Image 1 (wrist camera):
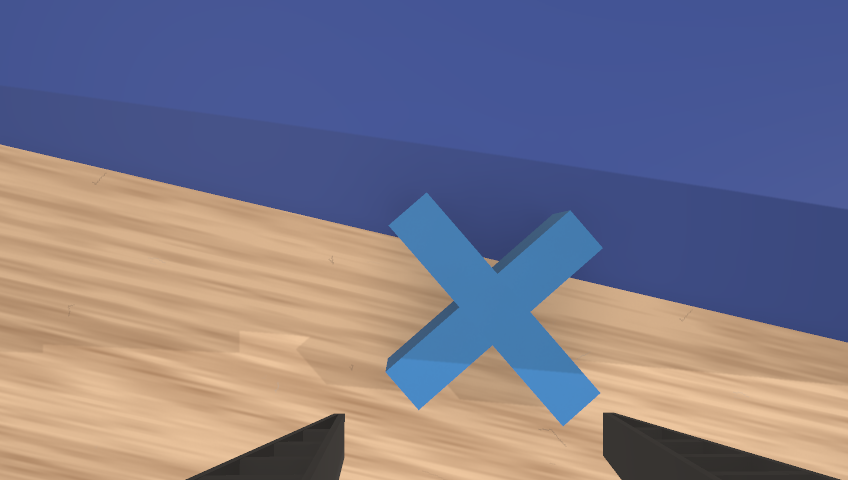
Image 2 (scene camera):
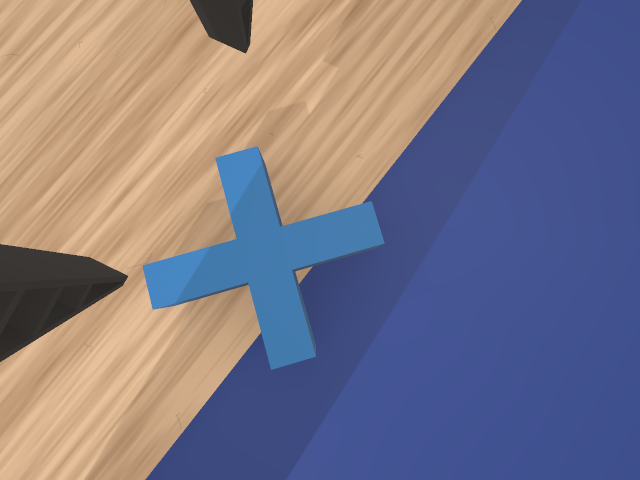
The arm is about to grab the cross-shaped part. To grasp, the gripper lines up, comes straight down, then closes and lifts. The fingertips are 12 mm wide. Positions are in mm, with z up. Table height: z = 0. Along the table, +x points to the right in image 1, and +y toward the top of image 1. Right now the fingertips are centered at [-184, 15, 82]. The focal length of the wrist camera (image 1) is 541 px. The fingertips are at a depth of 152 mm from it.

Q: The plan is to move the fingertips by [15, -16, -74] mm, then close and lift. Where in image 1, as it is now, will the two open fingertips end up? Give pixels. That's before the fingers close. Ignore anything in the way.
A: [402, 412] and [575, 411]

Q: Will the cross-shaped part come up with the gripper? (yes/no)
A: no
